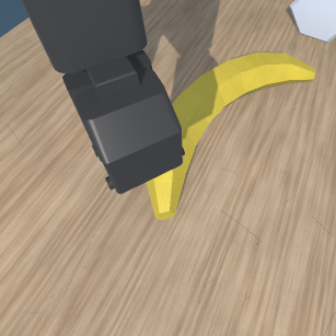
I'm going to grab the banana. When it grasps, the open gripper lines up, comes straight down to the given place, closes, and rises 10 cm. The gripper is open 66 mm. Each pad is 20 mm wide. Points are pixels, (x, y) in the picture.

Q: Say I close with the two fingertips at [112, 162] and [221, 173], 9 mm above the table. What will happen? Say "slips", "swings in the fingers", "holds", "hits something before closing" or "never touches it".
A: holds
